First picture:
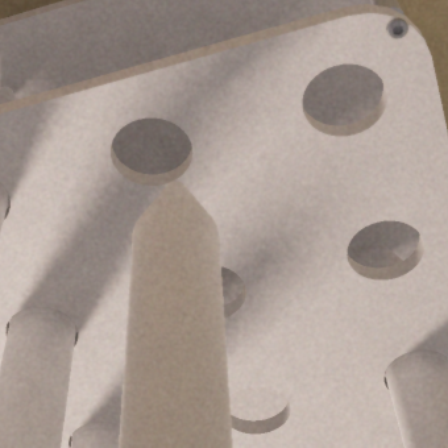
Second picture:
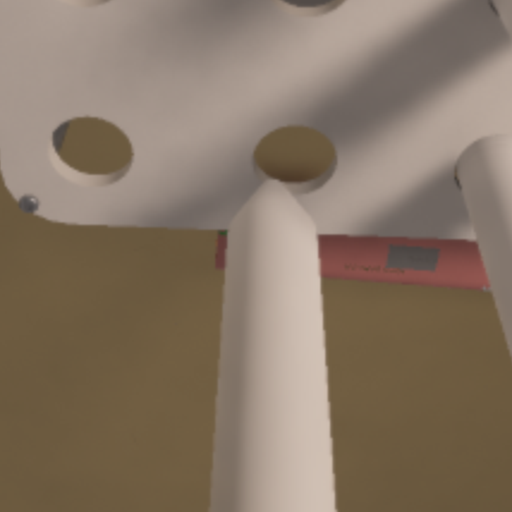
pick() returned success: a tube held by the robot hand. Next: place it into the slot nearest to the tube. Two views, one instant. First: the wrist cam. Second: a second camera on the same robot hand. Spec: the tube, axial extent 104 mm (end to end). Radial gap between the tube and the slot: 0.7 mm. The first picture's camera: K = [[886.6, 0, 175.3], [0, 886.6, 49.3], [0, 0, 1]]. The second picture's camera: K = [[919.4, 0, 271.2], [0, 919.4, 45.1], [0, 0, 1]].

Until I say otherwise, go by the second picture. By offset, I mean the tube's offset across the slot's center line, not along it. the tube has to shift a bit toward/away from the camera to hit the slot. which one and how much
away, 2.5 mm

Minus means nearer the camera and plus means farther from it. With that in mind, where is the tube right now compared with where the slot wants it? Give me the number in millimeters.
-2.5 mm

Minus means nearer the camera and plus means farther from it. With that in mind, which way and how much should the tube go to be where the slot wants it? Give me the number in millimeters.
+2.5 mm

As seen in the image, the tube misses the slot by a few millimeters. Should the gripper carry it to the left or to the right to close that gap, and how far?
To the right, 4.7 mm

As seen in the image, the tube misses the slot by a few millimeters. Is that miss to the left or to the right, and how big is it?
To the left, 4.7 mm

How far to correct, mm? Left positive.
-4.7 mm
